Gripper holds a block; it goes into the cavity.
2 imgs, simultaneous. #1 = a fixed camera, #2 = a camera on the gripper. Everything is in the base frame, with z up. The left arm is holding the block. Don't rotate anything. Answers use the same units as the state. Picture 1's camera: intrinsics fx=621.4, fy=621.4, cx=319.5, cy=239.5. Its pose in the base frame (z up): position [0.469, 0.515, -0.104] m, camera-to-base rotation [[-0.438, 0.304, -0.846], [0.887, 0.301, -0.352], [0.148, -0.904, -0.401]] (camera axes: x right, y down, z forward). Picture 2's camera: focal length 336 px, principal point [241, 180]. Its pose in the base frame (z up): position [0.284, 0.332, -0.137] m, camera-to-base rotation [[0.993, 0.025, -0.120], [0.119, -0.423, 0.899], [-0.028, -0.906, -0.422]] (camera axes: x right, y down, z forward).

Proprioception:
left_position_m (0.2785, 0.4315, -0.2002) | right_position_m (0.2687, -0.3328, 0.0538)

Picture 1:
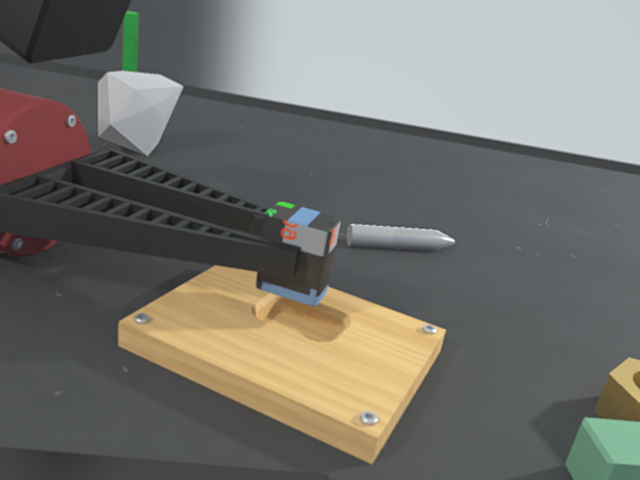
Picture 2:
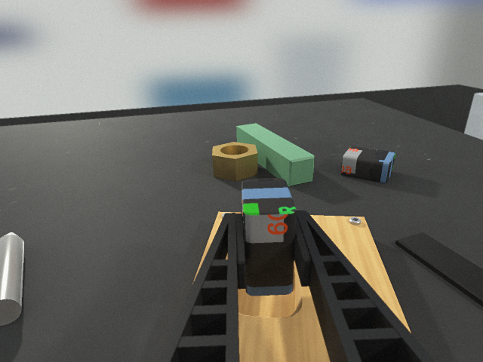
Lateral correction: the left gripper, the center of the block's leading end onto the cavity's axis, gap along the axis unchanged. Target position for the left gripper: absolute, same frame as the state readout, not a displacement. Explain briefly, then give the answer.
Now at (0.2785, 0.4315, -0.2002)
Move by (-0.0003, 0.0057, 0.0000)
x: 0.2785 - 0.0003 = 0.2782
y: 0.4315 + 0.0057 = 0.4372
z: -0.2002 + 0.0000 = -0.2002
=> (0.2782, 0.4372, -0.2002)
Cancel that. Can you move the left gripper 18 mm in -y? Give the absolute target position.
(0.2785, 0.4135, -0.2002)
